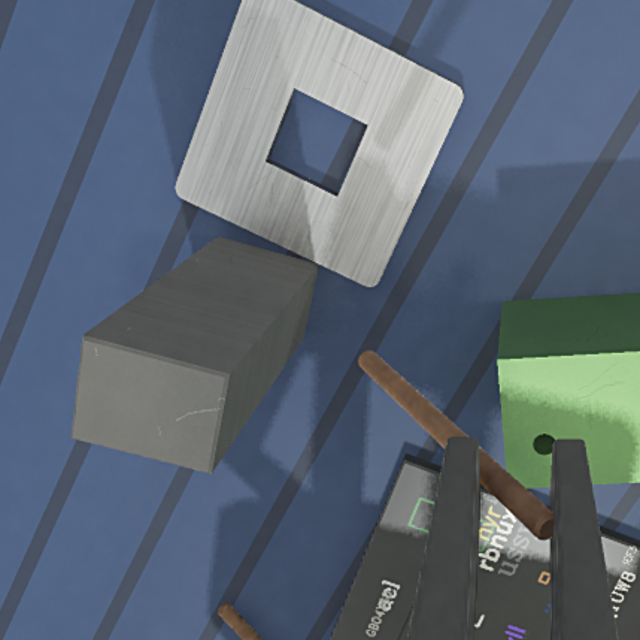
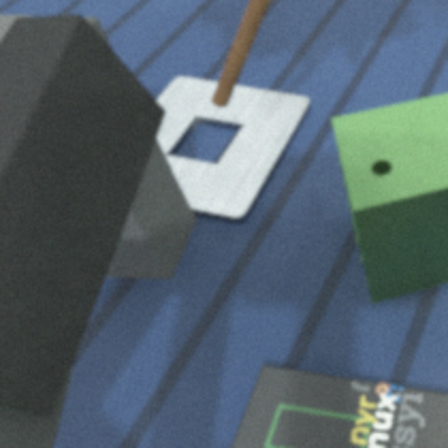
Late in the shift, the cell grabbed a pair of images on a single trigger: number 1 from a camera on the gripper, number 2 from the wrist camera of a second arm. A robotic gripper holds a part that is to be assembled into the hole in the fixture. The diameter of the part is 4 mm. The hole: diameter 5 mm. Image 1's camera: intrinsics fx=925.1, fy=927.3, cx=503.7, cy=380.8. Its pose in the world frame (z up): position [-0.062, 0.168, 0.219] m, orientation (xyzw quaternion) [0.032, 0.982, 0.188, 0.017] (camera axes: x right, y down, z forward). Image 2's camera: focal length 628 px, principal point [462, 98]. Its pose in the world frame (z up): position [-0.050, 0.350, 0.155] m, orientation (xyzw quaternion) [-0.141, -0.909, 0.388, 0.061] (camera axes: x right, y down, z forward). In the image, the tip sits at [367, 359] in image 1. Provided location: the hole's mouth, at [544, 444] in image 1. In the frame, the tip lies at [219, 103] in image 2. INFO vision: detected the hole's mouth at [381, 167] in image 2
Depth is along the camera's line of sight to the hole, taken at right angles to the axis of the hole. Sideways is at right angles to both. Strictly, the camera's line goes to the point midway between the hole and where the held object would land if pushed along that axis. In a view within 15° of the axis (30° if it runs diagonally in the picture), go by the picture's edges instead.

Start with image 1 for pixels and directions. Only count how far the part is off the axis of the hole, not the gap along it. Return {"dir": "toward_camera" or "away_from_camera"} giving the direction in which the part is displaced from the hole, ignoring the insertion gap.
{"dir": "toward_camera"}

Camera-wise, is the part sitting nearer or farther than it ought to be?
nearer

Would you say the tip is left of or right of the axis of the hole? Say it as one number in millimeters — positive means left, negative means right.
39

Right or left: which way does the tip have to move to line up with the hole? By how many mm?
39 mm right

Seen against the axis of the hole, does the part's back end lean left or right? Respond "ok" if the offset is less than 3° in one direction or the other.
right

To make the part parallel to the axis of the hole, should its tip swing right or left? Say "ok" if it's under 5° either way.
right
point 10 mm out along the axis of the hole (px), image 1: [545, 466]
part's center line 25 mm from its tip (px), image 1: [417, 406]
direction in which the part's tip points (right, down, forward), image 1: [-0.47, -0.35, 0.81]
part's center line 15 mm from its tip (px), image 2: [237, 57]
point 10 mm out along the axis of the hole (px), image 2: [377, 138]
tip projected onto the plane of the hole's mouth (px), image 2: [228, 126]
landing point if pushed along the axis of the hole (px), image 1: [373, 345]
